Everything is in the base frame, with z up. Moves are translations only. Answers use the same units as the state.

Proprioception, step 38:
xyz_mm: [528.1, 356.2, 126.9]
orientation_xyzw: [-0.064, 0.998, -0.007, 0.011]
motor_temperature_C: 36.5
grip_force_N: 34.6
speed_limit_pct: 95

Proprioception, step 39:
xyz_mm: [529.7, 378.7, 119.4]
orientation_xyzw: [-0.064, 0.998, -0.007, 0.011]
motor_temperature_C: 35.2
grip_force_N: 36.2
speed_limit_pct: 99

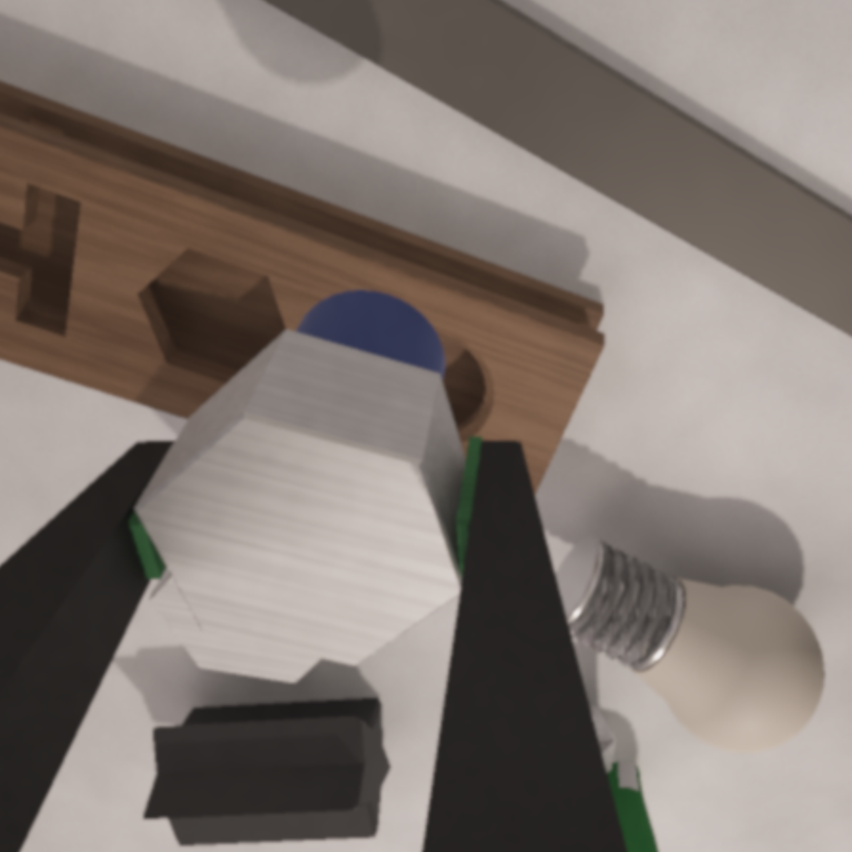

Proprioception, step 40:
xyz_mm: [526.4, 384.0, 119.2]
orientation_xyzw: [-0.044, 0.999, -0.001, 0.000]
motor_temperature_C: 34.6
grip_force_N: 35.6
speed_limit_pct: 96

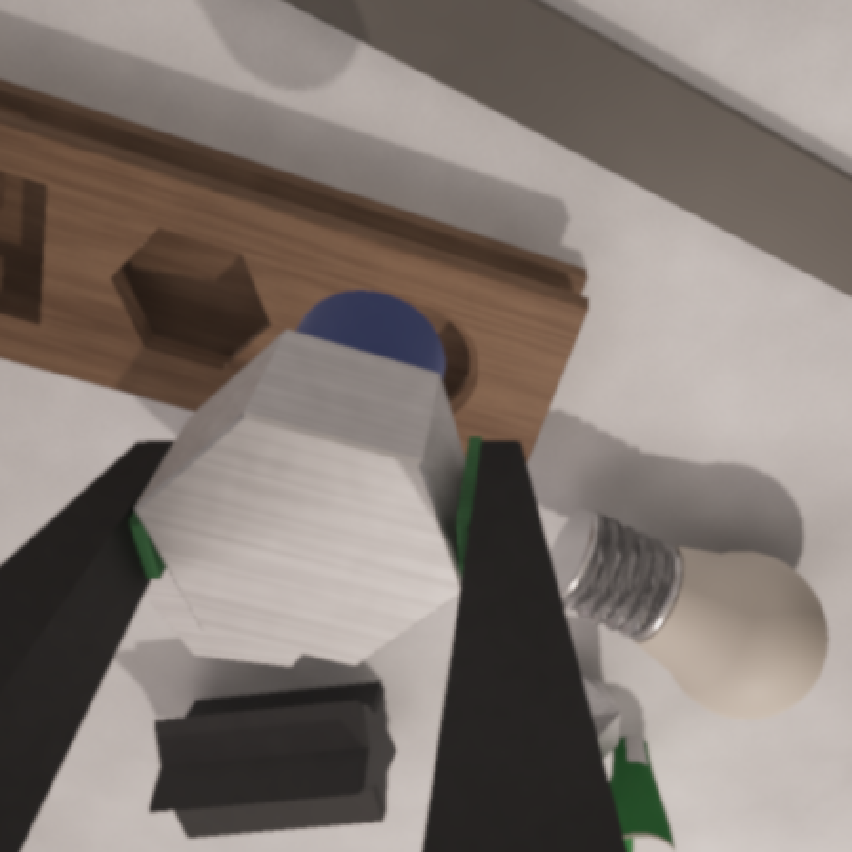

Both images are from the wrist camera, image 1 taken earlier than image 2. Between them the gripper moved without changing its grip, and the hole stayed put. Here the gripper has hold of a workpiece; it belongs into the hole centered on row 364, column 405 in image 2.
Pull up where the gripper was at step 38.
[528.1, 356.2, 126.9]
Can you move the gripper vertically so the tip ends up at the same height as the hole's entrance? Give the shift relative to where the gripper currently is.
[0.0, 0.0, -33.3]
